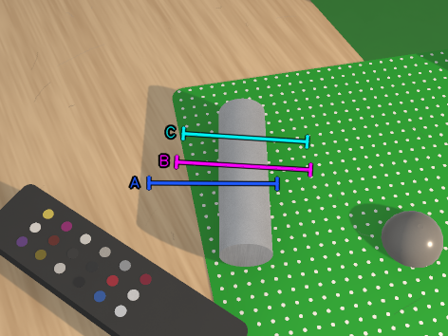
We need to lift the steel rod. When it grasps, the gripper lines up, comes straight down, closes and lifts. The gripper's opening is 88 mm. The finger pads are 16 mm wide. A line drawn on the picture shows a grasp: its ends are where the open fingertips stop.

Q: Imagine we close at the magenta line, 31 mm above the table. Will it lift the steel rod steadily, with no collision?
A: No
